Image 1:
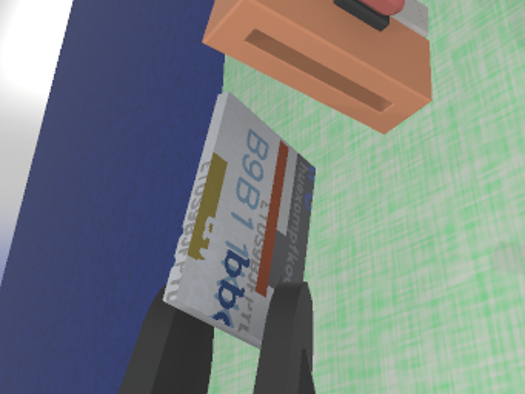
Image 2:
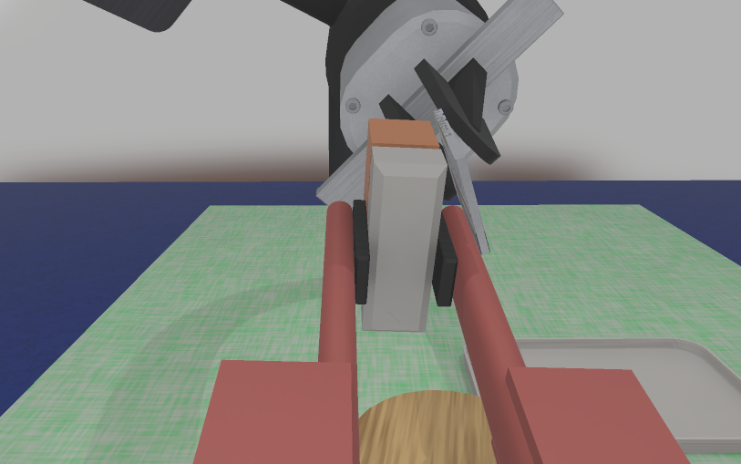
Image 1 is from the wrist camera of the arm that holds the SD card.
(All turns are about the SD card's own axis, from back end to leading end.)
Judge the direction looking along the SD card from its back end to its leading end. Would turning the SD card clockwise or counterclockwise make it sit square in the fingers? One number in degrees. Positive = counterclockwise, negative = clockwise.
-28
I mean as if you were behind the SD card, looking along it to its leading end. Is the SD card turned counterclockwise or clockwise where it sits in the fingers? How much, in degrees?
Counterclockwise, 28°
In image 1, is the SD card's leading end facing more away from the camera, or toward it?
Away
